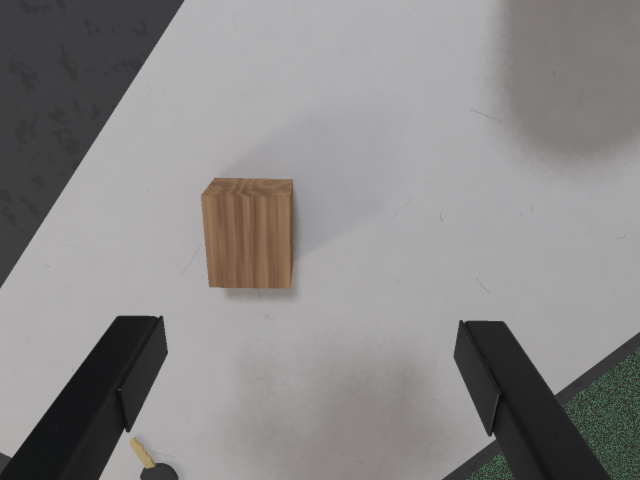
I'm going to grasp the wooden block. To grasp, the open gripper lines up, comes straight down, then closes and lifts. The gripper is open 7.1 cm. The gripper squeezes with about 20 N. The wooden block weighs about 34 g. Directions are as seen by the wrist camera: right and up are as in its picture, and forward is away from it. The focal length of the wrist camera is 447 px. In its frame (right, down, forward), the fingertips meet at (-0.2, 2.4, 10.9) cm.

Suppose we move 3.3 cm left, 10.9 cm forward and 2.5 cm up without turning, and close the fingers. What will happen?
It's held firmly, and lifts cleanly.
